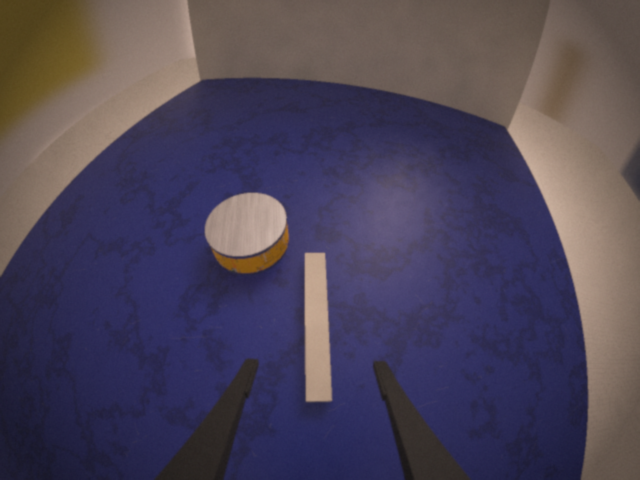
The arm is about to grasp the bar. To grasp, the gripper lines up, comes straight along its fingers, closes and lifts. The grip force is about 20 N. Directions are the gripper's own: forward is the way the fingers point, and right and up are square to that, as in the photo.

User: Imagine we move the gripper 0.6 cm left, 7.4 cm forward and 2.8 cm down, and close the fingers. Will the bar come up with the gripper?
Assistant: Yes.

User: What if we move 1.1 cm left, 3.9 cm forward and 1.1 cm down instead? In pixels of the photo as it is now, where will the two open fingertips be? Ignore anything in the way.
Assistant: [256, 339] and [347, 342]

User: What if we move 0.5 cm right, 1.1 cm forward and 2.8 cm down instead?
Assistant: [272, 383] and [372, 383]

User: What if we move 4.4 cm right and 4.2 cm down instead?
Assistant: [330, 410] and [425, 402]

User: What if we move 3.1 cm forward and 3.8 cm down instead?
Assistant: [271, 374] and [359, 376]
